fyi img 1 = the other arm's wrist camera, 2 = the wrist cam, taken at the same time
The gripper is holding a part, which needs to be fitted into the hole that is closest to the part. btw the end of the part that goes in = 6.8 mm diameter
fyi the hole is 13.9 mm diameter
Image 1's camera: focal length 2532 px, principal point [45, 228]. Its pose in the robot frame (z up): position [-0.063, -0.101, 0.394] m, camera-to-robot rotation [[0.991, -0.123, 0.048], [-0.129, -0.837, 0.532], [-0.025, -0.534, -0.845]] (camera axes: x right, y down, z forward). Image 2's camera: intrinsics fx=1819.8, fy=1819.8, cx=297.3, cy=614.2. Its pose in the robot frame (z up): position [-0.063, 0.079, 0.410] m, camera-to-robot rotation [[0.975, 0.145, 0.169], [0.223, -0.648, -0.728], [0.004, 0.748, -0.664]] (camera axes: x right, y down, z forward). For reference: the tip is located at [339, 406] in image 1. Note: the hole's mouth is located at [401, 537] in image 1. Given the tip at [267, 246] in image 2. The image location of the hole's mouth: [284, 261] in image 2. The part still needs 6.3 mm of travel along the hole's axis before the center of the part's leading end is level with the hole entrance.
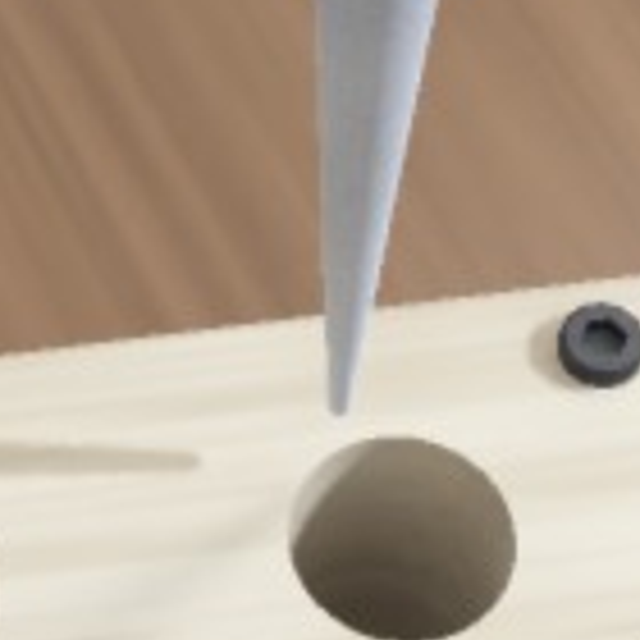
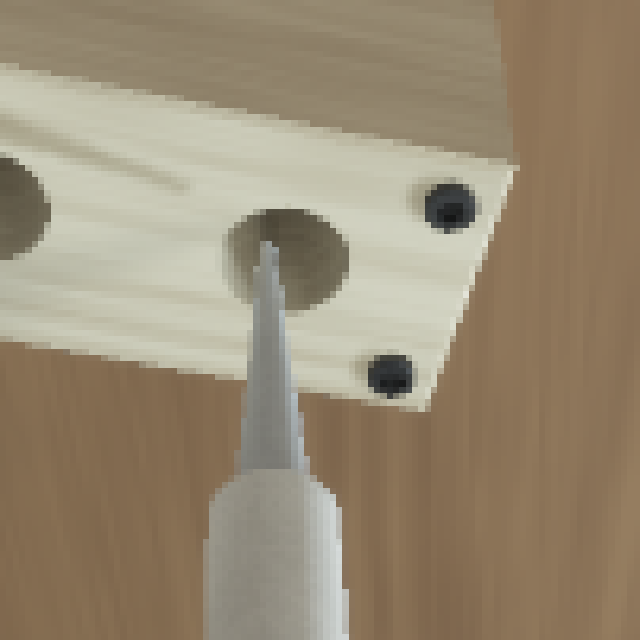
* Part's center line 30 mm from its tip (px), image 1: [368, 73]
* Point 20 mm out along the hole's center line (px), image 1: [436, 378]
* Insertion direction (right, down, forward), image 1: [0.03, 0.53, 0.85]
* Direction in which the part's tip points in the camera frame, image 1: [0.04, 0.62, 0.78]
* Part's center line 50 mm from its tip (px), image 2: [274, 571]
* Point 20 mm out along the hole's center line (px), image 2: [283, 387]
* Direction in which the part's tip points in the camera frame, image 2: [-0.02, -0.67, 0.74]
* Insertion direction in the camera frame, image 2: [0.00, -0.75, 0.66]
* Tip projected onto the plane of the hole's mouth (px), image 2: [267, 209]
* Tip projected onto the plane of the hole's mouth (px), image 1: [331, 454]
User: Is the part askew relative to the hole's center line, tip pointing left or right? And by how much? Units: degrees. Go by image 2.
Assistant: Left, 1°
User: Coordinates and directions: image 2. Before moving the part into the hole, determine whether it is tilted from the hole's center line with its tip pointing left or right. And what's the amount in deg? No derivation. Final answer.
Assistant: Left, 1°
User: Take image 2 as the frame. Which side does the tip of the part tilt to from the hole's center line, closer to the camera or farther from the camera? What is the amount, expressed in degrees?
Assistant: Farther, 6°
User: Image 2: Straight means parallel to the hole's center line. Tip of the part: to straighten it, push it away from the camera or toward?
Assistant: Toward
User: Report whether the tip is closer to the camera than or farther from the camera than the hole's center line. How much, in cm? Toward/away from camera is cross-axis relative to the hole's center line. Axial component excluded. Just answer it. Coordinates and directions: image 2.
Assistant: Closer, 0.67 cm
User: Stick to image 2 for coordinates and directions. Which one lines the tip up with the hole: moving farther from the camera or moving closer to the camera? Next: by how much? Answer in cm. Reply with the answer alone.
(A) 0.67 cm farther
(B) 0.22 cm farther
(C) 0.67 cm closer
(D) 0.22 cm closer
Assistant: A
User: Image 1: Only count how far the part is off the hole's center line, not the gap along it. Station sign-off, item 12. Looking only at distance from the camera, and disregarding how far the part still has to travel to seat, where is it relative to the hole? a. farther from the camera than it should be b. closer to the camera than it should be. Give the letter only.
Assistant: a
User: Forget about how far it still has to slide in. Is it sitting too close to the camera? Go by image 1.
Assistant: No
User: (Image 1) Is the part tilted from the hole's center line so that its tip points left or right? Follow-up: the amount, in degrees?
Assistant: Right, 2°
